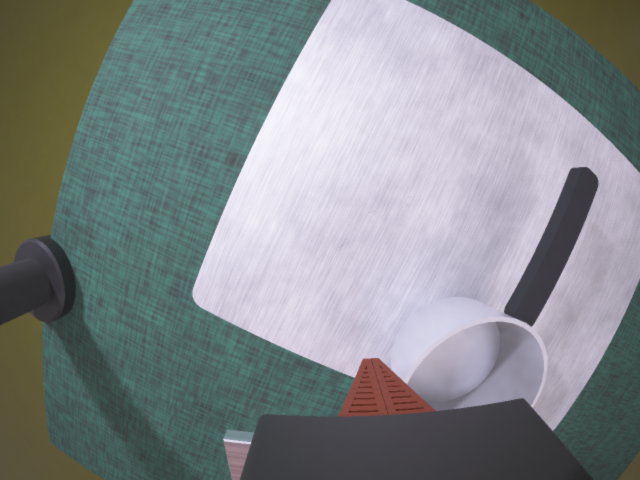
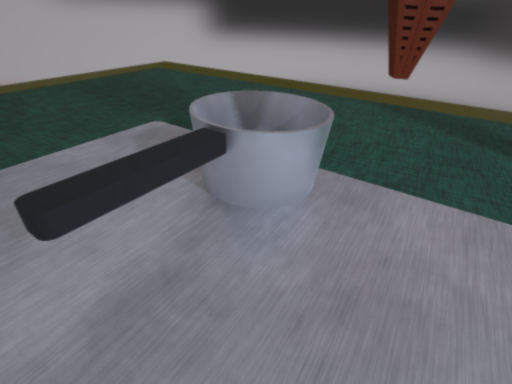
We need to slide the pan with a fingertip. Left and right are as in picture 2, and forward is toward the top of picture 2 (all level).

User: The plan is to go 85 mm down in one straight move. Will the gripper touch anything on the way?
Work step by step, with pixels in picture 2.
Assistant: Path of the gripper's tip: [397, 77] to [364, 193]
Height above the table: 107 mm to 23 mm
Nothing is in the way.
Answer: No.
